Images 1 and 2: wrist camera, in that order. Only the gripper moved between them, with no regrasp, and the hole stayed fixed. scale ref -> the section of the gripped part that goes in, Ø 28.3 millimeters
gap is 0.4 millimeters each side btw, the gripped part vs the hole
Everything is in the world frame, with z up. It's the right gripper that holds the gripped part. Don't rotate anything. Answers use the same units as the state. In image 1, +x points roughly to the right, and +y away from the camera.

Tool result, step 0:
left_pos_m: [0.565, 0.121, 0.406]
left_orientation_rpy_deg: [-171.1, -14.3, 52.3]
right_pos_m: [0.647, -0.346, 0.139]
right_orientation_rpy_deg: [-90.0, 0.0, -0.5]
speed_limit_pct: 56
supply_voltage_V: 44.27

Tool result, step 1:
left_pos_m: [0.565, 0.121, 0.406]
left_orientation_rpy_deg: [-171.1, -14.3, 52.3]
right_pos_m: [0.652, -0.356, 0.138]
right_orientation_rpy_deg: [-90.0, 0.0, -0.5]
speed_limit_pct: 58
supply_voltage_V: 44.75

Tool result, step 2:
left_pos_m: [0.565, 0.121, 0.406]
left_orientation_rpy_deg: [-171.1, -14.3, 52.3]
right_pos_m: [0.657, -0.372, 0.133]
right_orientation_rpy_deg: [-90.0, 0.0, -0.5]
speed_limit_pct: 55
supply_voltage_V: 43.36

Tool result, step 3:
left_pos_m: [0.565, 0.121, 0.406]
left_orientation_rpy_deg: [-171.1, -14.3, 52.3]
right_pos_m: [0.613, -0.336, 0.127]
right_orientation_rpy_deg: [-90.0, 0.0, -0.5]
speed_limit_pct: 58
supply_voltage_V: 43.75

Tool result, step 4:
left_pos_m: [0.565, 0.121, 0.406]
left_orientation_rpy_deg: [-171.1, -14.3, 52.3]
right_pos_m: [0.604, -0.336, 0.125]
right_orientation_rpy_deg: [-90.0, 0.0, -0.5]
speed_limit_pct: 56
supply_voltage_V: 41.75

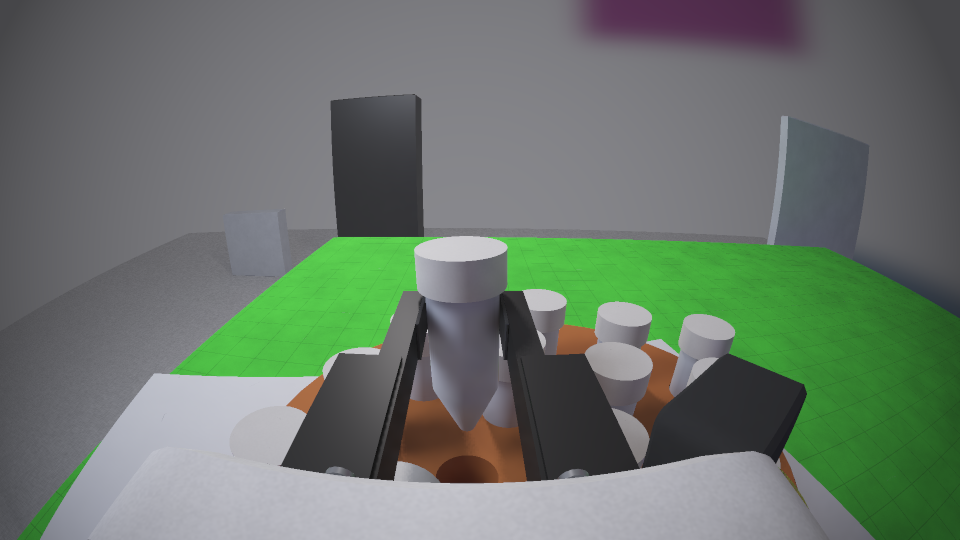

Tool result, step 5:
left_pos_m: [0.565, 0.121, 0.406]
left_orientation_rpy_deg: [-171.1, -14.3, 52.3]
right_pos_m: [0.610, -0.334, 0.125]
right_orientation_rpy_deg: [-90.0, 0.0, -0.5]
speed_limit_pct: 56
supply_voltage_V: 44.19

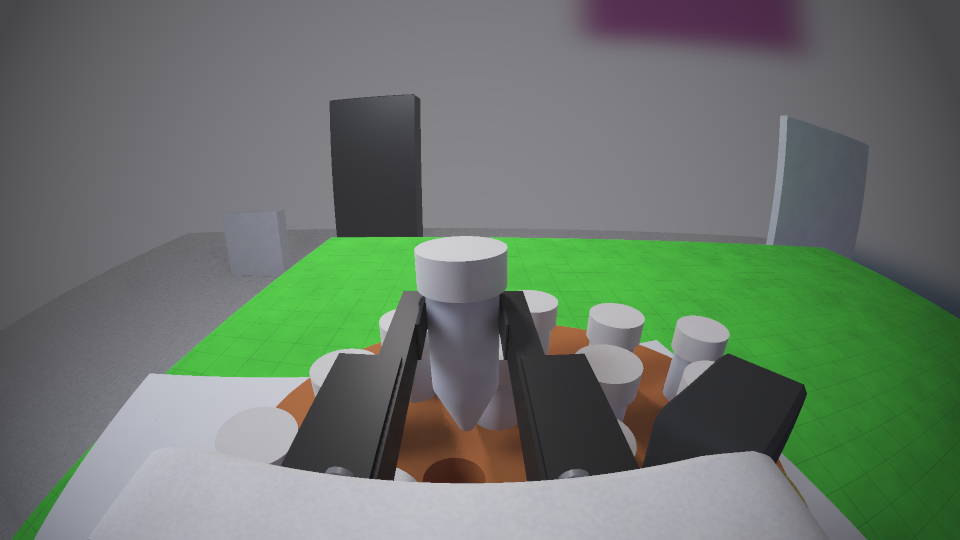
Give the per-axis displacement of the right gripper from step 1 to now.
[-0.042, 0.022, -0.013]
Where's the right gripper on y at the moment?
-0.334
